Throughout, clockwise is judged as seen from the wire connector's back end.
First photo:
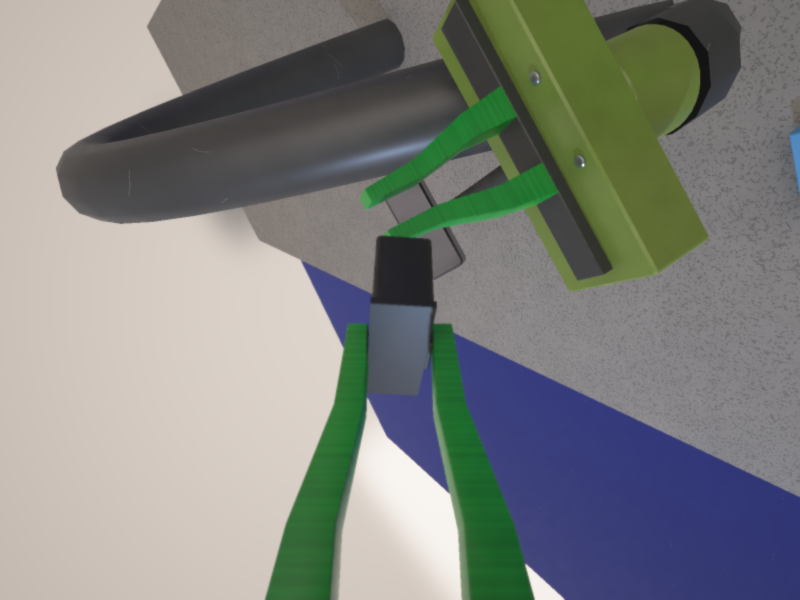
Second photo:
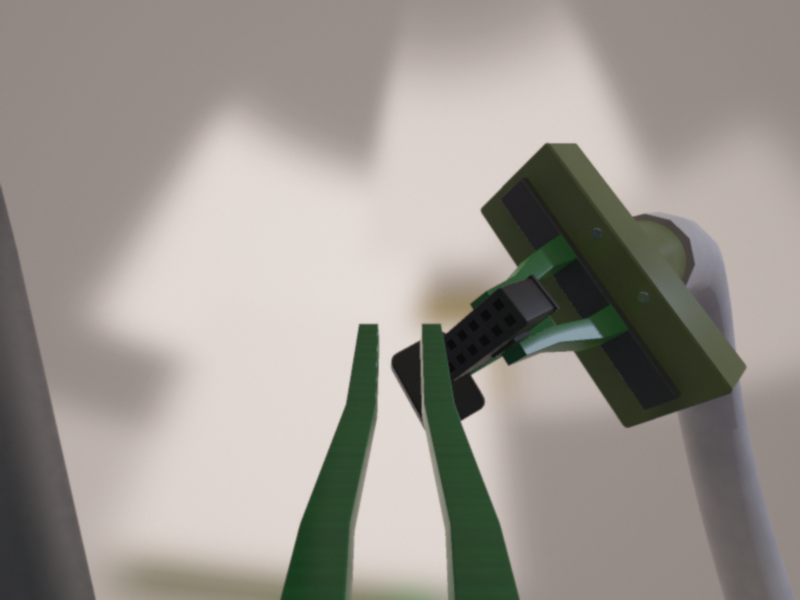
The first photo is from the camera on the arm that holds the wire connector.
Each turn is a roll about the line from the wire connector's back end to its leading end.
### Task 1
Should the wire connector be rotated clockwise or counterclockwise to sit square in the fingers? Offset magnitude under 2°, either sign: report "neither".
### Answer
Counterclockwise
